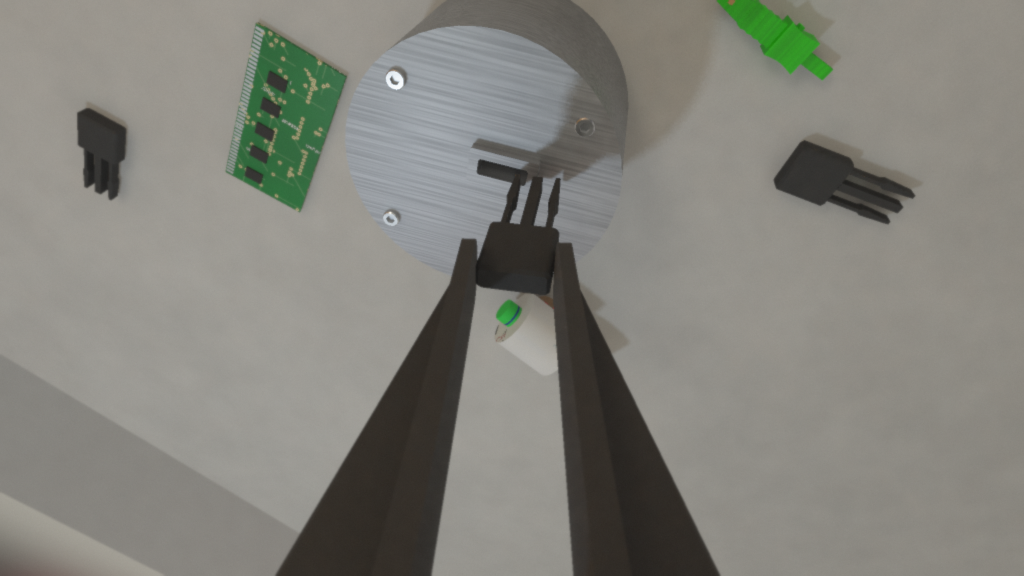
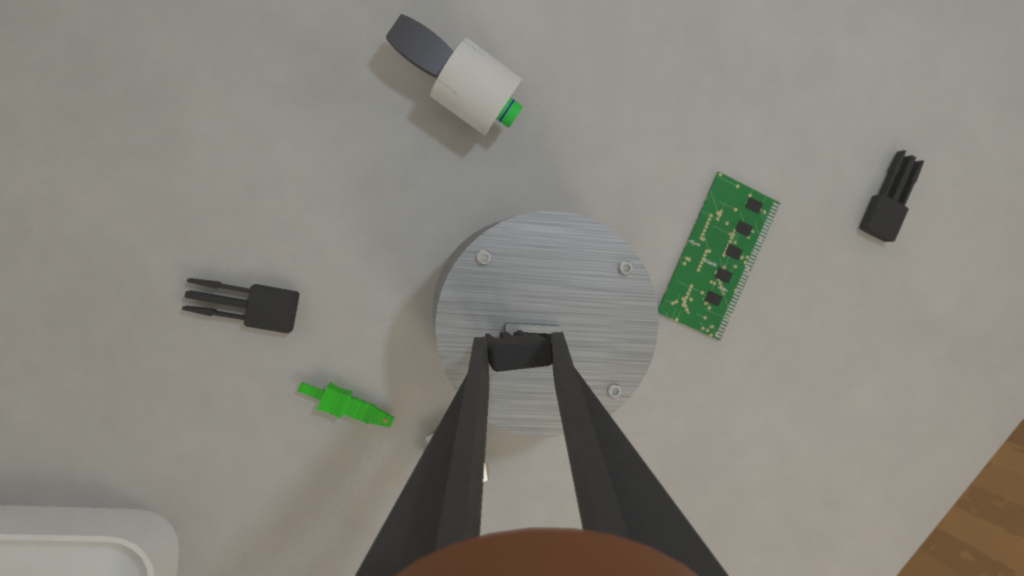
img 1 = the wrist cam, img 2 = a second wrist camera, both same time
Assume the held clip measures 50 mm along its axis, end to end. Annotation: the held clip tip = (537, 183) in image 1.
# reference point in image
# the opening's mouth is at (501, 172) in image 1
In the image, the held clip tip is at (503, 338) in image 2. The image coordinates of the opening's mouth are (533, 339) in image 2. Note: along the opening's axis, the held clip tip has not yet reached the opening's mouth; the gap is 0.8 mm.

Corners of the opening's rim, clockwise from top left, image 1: (478, 158), (528, 171), (525, 186), (476, 174)
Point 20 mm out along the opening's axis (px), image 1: (488, 203)
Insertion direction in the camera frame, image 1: [0.19, -0.63, 0.75]
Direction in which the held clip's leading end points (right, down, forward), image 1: [0.17, -0.67, 0.72]
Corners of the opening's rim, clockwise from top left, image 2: (513, 331), (553, 333), (552, 347), (512, 345)
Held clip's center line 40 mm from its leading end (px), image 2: (518, 352)
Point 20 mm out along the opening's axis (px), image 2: (543, 348)
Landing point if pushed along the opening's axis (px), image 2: (503, 337)
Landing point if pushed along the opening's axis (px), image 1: (538, 182)
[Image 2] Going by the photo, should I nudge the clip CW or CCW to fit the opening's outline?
Nudge it 9° CW.
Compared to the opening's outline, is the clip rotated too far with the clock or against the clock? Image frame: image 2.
against
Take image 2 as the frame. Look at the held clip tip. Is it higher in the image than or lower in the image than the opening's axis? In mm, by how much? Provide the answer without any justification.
Higher, 1 mm
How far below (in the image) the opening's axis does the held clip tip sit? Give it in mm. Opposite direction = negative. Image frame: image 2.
-1
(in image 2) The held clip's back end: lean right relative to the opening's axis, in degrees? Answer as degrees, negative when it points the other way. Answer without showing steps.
-1
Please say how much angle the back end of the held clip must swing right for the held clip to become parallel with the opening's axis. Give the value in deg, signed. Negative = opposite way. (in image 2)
1
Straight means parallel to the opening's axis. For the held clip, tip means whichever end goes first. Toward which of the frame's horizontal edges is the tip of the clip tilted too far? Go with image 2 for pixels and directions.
Toward the bottom edge
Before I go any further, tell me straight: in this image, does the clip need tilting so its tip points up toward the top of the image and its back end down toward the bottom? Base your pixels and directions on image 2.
Yes
